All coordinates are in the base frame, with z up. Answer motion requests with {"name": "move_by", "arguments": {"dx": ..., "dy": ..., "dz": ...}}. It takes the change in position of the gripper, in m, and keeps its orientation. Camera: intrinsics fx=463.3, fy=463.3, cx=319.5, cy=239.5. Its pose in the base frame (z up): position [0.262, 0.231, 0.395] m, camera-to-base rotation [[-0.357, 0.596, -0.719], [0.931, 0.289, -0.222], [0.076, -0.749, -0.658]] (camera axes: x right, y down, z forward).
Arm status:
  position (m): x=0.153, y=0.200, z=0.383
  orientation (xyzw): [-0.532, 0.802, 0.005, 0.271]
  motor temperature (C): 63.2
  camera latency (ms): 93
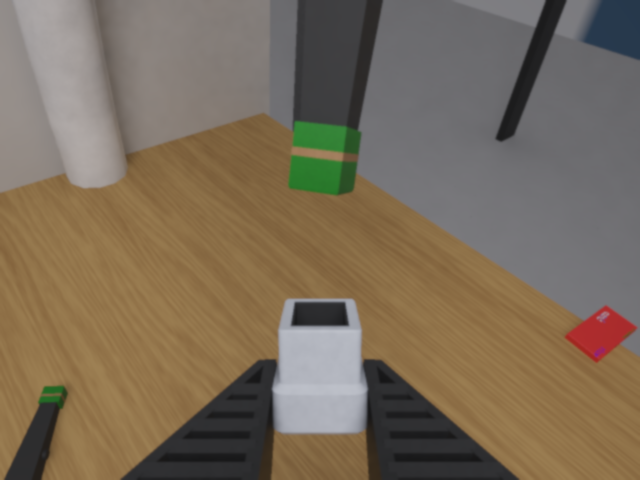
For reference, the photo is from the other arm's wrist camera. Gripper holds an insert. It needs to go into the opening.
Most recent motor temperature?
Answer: 63.2 C

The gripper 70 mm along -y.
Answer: {"name": "move_by", "arguments": {"dx": 0.000, "dy": -0.070, "dz": 0.000}}

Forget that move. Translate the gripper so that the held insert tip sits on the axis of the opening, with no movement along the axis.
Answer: {"name": "move_by", "arguments": {"dx": 0.003, "dy": 0.000, "dz": 0.002}}
